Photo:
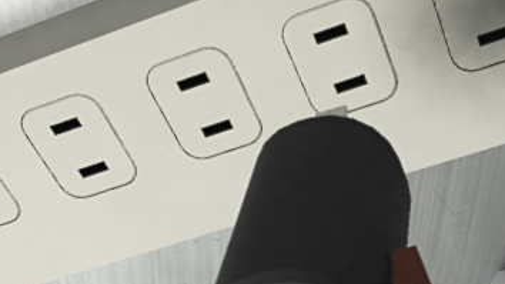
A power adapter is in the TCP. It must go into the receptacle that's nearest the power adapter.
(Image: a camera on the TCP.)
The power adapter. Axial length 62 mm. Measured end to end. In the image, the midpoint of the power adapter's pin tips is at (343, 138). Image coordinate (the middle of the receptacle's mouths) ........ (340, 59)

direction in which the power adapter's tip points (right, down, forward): [0.11, -0.65, 0.75]
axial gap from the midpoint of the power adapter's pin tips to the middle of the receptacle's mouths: 0.030 m
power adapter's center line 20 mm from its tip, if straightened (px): (341, 193)
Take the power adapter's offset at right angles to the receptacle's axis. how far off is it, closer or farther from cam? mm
farther, 3 mm
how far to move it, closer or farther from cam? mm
closer, 3 mm
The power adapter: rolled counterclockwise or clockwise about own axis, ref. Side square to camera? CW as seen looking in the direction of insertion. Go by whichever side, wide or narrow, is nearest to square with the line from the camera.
counterclockwise
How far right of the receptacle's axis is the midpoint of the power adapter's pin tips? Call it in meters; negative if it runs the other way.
0.001
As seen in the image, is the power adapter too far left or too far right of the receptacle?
Too far right
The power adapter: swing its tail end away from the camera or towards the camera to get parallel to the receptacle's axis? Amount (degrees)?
towards, 1°
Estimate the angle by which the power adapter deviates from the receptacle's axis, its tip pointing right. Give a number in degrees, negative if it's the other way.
5
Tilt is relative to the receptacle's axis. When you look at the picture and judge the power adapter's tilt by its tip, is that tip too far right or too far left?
The tip is too far right.
